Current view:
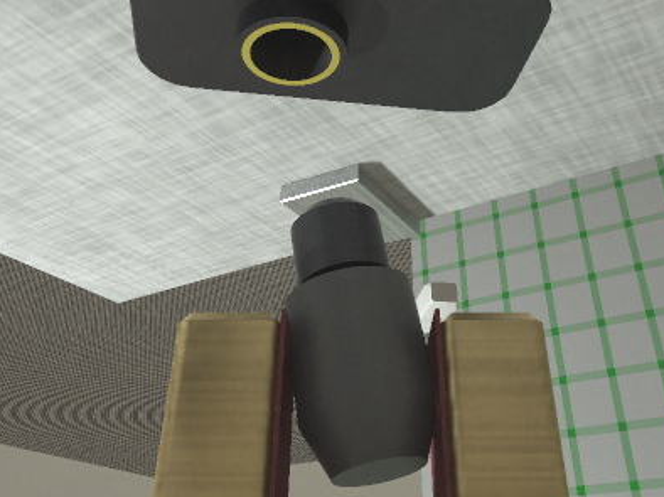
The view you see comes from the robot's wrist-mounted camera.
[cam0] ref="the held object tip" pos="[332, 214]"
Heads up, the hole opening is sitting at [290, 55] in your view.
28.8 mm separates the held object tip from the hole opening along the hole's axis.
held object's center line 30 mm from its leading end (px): [368, 410]
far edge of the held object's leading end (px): [331, 230]
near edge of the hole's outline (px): [291, 28]
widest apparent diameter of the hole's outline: 82 px
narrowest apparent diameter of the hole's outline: 52 px
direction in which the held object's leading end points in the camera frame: [-0.18, -0.75, 0.64]
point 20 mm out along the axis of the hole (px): [283, 151]
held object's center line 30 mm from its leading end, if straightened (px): [327, 417]
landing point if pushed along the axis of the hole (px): [336, 71]
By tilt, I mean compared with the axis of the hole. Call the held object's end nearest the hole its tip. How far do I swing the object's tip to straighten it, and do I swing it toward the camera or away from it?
4°, toward the camera
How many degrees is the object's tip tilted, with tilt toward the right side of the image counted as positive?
-10°
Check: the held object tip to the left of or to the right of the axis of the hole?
right
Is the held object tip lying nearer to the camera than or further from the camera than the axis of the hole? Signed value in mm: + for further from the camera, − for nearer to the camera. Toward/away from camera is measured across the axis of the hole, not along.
4.0
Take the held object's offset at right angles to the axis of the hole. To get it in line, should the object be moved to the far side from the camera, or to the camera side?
To the camera side, 4.0 mm.
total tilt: 11°
